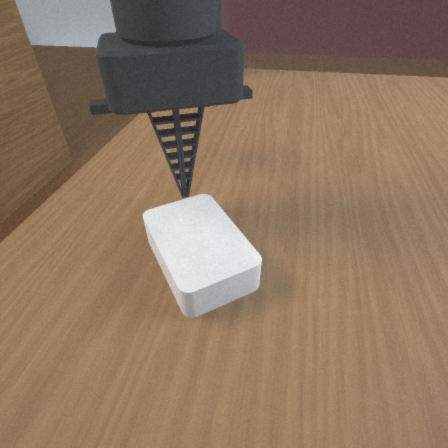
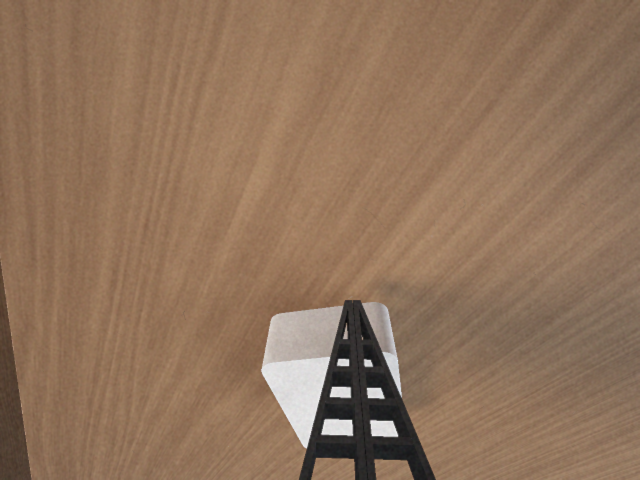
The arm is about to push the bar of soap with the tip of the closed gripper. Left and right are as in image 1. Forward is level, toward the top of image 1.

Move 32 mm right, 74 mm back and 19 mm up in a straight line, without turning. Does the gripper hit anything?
Yes.
